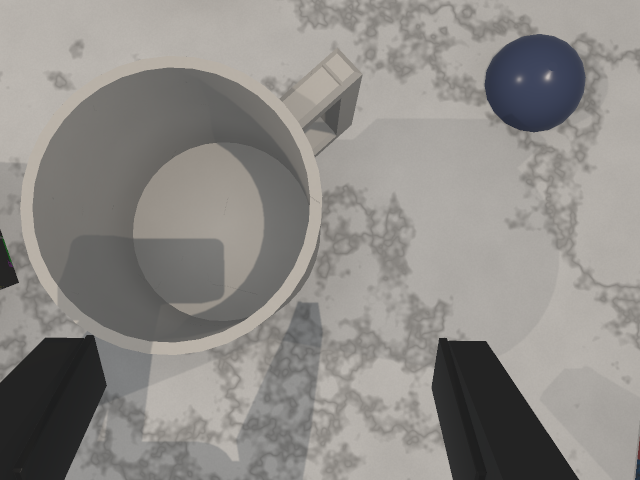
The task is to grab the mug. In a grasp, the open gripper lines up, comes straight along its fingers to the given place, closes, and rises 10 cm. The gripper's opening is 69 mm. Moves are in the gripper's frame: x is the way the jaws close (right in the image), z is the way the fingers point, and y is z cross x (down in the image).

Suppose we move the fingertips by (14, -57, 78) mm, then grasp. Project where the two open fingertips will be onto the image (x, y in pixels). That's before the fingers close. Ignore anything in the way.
(208, 9) and (458, 12)

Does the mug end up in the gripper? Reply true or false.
false

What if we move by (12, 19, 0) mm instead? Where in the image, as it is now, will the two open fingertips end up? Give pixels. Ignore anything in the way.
(170, 424) and (476, 426)

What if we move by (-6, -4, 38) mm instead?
(124, 247) and (387, 250)

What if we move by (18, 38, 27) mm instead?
(221, 394) and (465, 395)
